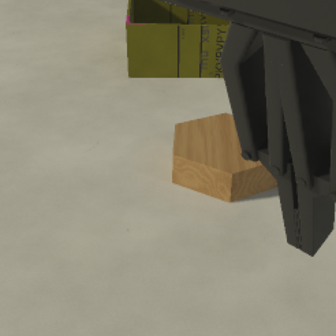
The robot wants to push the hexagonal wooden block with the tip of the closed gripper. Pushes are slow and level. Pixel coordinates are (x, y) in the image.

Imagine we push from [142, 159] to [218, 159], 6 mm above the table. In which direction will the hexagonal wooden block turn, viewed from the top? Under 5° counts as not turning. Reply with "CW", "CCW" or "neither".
neither

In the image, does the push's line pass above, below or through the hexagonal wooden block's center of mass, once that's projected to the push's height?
Through it

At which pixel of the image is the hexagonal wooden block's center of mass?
[227, 153]

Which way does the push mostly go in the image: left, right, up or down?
right
